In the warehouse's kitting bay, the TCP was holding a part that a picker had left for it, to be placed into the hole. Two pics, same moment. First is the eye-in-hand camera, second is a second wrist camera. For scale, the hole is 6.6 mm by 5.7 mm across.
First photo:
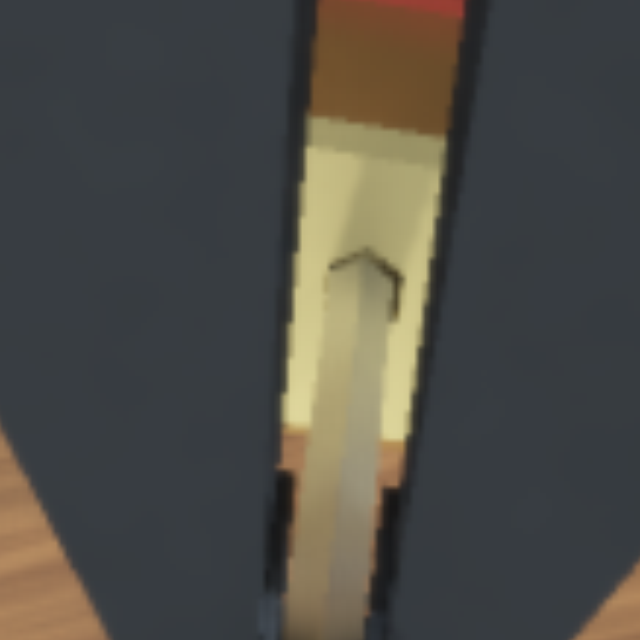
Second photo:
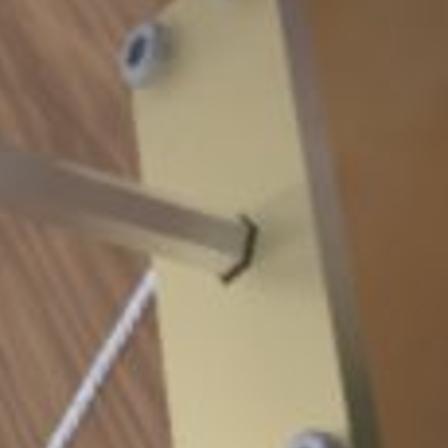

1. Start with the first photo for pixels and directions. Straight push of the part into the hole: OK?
Yes. It's lined up and straight, so slide it straight in.
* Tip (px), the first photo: (360, 292)
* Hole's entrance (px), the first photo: (364, 292)
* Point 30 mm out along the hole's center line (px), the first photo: (345, 476)
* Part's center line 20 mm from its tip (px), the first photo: (347, 409)
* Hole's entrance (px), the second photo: (233, 248)
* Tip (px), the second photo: (232, 245)
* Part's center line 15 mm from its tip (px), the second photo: (95, 203)
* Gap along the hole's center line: 0 mm
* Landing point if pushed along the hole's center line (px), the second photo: (233, 246)
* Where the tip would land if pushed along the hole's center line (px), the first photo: (360, 291)
